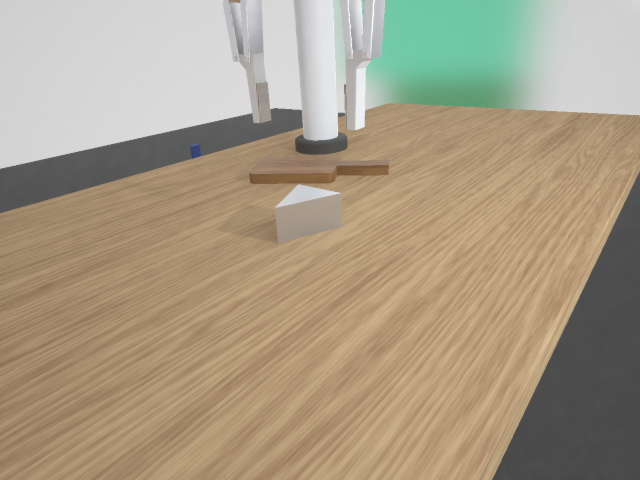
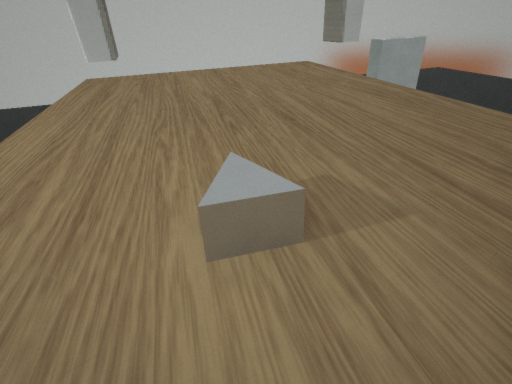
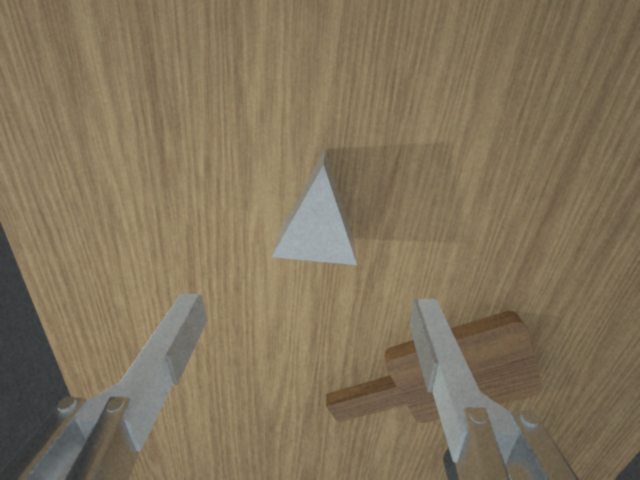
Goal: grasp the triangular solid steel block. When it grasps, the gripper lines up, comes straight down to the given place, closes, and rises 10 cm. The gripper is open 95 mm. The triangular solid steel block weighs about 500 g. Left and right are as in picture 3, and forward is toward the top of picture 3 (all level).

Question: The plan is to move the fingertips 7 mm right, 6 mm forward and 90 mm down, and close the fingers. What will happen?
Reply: It's held firmly, and lifts cleanly.

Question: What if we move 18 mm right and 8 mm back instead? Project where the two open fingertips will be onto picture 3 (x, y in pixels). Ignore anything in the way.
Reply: [245, 322] and [448, 327]

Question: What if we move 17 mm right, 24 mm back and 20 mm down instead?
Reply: [254, 319] and [430, 323]

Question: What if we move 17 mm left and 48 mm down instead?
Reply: [202, 253] and [365, 256]
